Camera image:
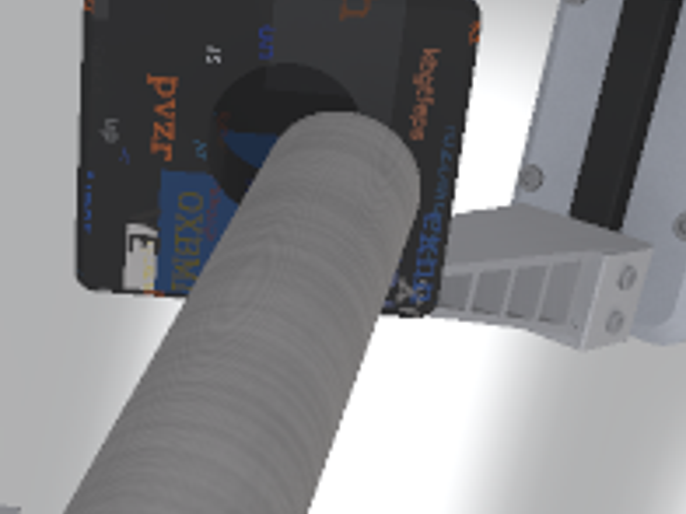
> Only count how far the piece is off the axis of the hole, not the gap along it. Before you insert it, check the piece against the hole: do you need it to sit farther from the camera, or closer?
Closer
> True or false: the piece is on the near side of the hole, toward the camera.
False
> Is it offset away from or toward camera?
Away
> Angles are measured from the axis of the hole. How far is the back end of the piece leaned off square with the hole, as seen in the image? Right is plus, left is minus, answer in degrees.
-14°
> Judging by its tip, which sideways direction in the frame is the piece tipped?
Right
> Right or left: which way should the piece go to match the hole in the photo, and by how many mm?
Left, 6.4 mm
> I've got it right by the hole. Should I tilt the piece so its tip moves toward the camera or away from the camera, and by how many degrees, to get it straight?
Tip away from the camera, 8°
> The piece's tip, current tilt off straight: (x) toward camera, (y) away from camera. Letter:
x
